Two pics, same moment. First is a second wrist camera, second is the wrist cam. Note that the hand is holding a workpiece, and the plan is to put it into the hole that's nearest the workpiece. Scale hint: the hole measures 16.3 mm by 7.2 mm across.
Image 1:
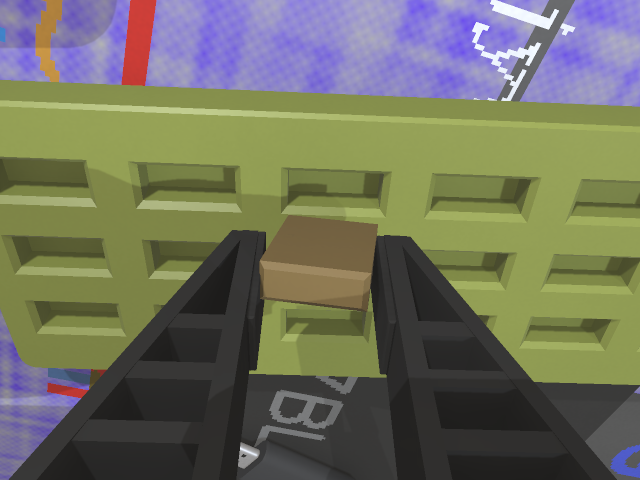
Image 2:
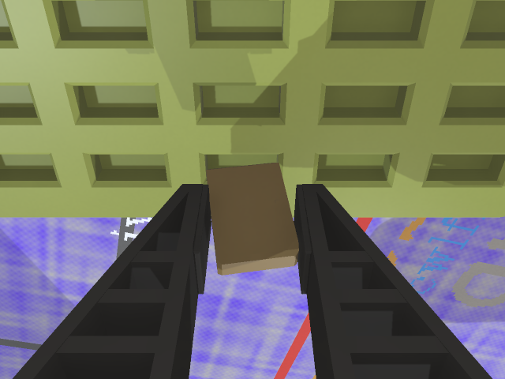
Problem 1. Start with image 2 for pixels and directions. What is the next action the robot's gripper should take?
Swing the workpiece's back end 9.3 degrees to the left and 16.1 degrees toward the viewer, pivoting on its leading end. Move the workpiece 0.4 cm away from the viewer. Then slide it straight in.
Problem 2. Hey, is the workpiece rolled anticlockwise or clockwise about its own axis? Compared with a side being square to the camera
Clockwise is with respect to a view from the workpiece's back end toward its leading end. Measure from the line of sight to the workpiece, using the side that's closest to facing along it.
clockwise
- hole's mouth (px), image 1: x=334, y=193
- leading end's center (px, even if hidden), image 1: x=332, y=234
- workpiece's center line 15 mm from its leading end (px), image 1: x=319, y=269
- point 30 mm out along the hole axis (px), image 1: x=339, y=317
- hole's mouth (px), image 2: x=241, y=170
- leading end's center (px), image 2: x=242, y=172
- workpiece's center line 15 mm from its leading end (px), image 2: x=253, y=233
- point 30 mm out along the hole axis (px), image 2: x=238, y=269
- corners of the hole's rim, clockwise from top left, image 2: x=204, y=157, x=278, y=157, x=277, y=183, x=206, y=183
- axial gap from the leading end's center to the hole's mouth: 0.6 cm
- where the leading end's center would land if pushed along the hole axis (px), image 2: x=242, y=155
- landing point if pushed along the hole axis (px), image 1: x=331, y=212
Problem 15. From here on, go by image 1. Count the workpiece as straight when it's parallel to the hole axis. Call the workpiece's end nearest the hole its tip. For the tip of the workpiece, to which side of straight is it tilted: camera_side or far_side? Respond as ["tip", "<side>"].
["tip", "far_side"]
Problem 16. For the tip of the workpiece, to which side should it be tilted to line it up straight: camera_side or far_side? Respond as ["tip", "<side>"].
["tip", "camera_side"]
